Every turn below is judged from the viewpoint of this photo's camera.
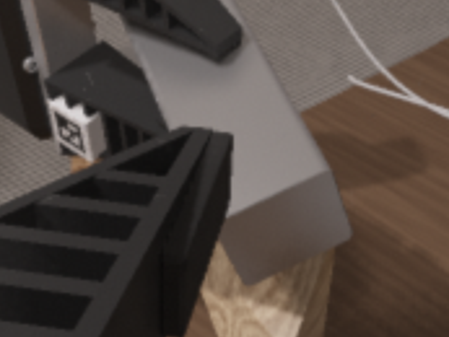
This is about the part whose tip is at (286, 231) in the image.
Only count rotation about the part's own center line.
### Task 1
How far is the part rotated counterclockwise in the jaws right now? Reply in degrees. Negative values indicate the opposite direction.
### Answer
+16
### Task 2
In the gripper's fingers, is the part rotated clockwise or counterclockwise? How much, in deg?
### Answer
16° counterclockwise
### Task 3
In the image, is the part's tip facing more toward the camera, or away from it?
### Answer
Toward
